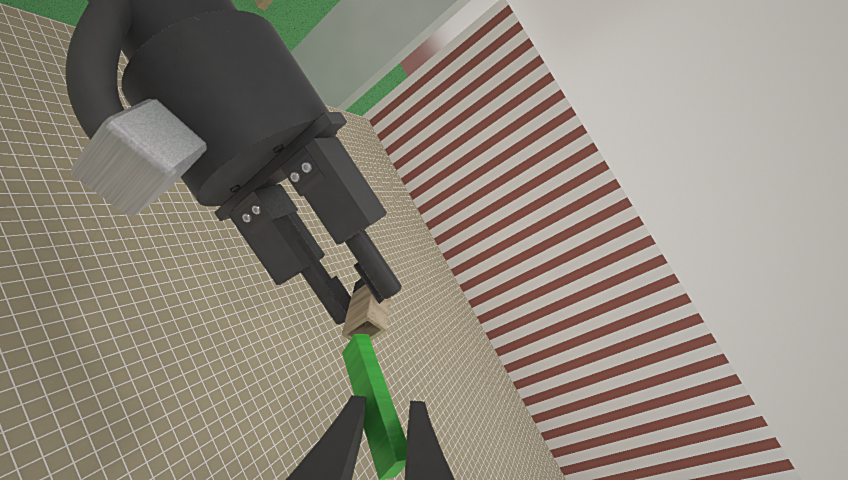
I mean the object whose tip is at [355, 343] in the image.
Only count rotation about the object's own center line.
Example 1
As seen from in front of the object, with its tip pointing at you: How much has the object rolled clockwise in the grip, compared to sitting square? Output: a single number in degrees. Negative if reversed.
-28

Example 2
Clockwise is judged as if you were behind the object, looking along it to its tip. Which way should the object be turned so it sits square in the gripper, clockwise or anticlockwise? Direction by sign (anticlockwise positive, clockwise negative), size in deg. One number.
28

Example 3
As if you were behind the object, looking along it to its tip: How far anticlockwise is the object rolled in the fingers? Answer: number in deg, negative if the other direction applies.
-28
